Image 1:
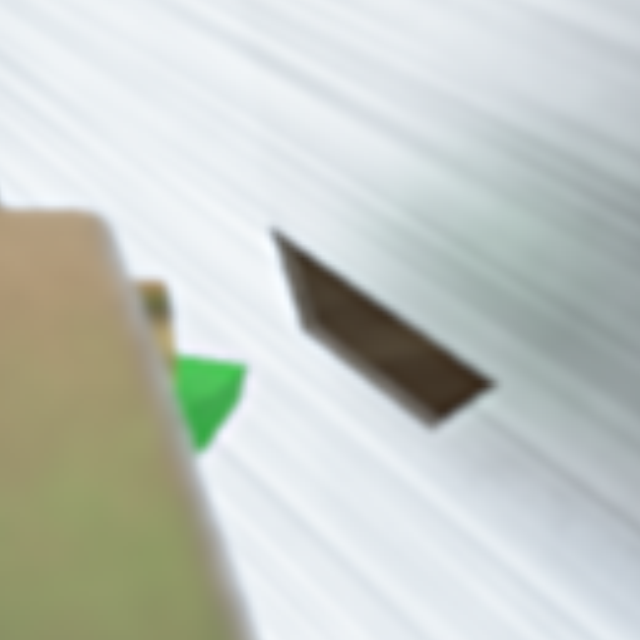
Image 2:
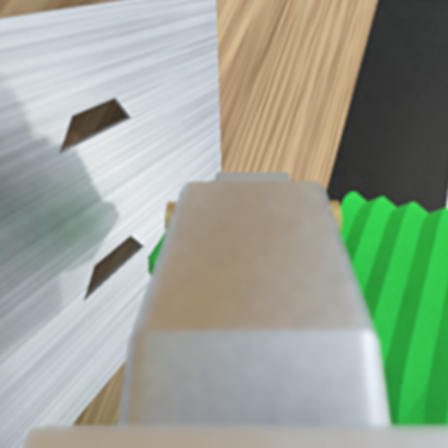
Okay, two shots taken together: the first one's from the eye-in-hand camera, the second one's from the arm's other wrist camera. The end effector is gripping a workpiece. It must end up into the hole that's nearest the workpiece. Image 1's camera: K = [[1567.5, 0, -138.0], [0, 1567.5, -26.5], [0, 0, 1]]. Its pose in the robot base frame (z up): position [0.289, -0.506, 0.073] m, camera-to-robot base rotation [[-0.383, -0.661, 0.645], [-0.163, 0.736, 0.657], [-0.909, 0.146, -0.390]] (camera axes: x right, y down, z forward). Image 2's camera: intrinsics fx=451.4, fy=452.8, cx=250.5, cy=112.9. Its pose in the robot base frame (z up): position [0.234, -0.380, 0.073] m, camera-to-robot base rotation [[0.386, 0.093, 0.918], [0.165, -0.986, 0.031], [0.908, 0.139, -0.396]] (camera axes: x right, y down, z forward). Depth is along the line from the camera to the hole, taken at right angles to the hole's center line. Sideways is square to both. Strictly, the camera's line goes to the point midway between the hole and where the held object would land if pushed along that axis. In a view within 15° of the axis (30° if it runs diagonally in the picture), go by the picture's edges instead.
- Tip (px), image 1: (199, 374)
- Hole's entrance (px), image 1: (367, 338)
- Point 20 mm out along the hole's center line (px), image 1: (130, 409)
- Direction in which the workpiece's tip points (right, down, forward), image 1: [0.84, -0.29, 0.45]
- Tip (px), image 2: (159, 247)
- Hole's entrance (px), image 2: (114, 260)
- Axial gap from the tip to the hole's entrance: 1.02 cm
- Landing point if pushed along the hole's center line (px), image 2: (127, 237)
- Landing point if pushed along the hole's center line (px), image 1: (311, 340)
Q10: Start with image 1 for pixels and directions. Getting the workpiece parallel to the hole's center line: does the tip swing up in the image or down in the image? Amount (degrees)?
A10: 10° down
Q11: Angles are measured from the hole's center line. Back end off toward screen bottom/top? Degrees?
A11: Toward screen bottom, 10°
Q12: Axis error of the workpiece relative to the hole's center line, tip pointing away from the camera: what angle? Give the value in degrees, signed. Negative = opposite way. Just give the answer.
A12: 1
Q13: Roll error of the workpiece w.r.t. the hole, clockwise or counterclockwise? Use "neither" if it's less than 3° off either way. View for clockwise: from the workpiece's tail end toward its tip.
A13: Counterclockwise
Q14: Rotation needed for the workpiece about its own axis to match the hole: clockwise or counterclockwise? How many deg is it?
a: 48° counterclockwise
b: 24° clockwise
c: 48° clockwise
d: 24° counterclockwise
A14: b
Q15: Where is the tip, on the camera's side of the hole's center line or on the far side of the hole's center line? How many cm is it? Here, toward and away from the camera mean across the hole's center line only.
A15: 0.65 cm to the far side
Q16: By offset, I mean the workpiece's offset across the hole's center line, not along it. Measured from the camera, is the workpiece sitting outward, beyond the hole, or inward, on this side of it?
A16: Outward
